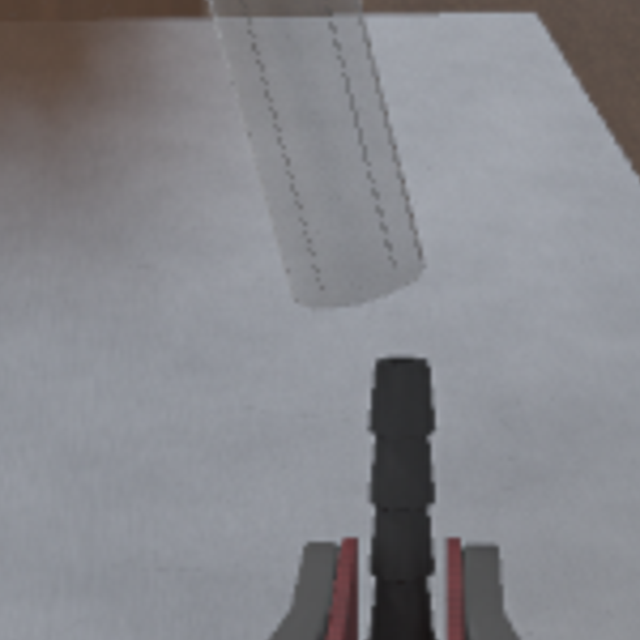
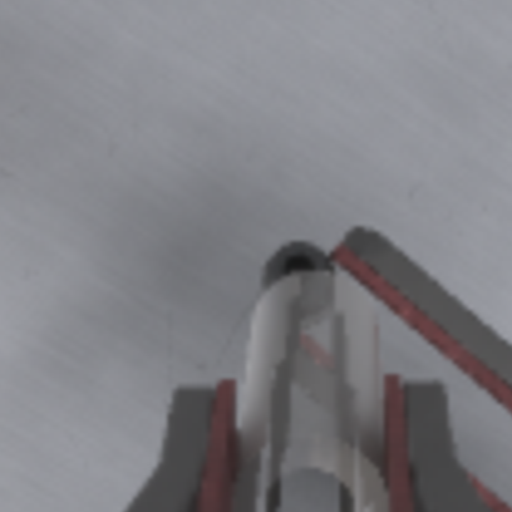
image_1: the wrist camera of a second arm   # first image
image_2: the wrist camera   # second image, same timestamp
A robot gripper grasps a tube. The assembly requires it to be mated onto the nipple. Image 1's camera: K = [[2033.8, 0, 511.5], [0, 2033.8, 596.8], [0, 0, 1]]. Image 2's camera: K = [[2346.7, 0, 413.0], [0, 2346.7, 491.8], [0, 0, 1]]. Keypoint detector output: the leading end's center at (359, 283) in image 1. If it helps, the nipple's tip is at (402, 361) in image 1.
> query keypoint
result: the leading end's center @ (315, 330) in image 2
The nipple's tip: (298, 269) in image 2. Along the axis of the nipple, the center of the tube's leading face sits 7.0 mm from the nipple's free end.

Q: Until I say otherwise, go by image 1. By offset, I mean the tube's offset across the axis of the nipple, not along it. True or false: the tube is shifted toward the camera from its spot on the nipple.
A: True
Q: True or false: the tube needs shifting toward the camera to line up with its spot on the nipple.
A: False
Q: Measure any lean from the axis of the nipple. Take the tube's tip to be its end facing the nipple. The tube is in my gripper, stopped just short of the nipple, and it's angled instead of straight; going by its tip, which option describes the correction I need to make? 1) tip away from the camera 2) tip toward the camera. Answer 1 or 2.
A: 2
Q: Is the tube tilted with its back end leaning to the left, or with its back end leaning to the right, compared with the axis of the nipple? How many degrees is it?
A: left, 14°
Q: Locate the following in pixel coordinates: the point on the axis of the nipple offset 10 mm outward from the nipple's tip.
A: (402, 238)
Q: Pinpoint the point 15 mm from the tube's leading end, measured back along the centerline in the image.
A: (310, 98)
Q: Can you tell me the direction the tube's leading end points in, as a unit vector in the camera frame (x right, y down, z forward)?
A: [0.21, 0.86, 0.46]
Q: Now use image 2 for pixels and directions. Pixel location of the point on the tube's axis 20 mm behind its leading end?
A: (313, 402)
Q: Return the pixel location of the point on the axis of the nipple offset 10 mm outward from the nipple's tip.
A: (298, 263)
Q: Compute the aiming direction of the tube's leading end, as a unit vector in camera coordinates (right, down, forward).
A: [-0.03, -0.35, 0.94]
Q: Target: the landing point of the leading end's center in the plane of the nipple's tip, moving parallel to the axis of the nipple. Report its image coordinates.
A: (314, 332)
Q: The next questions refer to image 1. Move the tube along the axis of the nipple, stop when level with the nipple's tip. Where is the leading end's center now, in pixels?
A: (359, 371)
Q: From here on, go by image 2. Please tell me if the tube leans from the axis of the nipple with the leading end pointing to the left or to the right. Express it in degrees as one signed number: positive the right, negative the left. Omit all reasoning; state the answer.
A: 1
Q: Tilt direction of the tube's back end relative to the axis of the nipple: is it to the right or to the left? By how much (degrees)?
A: left, 1°
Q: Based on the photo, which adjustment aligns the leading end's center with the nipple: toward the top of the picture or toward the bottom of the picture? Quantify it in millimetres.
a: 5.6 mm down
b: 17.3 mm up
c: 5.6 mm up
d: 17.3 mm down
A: c
